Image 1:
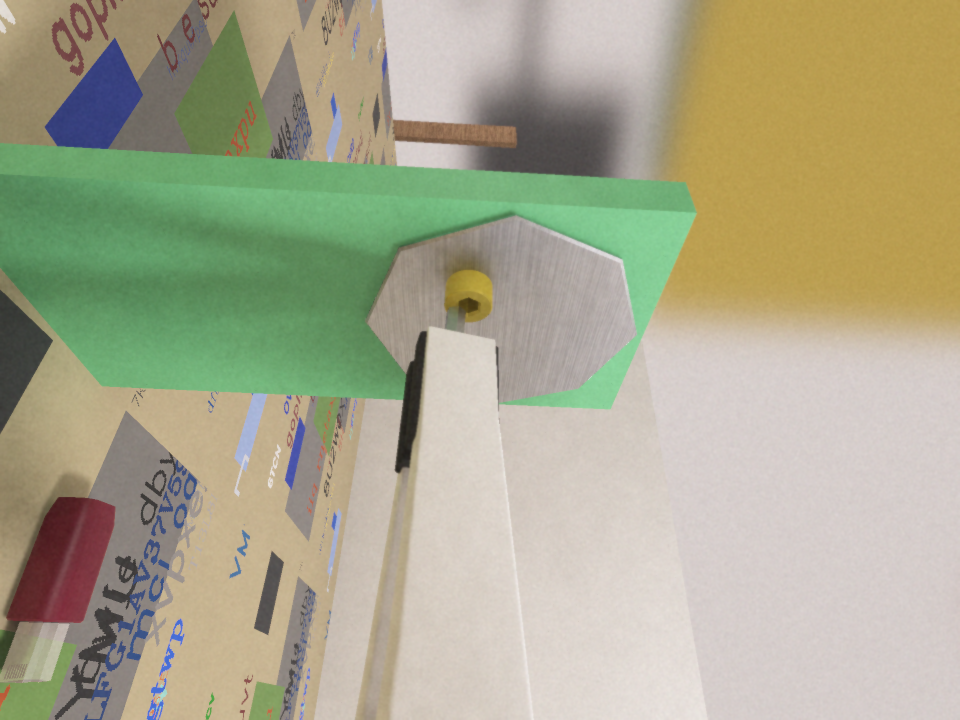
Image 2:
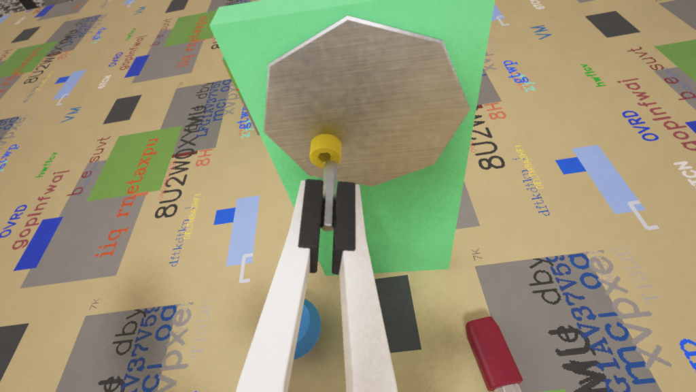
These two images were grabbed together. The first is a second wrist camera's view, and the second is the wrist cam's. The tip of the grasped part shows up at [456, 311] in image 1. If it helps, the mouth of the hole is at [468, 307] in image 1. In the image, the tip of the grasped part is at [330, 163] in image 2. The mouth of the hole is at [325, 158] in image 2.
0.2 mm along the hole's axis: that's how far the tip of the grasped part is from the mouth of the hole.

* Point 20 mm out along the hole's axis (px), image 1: [465, 368]
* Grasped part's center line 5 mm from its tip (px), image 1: [454, 325]
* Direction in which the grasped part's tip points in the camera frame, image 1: [0.05, -0.78, 0.62]
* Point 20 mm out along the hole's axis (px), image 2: [322, 198]
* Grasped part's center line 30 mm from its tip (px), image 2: [327, 227]
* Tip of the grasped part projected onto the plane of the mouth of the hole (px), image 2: [330, 163]
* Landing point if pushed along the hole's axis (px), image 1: [456, 311]
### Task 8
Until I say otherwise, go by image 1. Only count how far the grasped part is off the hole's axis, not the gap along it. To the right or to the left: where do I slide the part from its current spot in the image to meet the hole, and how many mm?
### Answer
To the right, 3.0 mm
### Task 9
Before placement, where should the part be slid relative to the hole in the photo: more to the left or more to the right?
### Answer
It should be slid more to the right.
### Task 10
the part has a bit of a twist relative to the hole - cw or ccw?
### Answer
cw
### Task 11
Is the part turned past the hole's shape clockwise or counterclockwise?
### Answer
clockwise
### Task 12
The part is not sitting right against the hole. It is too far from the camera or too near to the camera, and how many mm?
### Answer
Too far from the camera, by 1.7 mm.
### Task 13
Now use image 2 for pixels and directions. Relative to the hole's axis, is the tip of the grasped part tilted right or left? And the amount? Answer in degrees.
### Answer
0°
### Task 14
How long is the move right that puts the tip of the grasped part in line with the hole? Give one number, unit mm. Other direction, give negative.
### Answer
-2.3
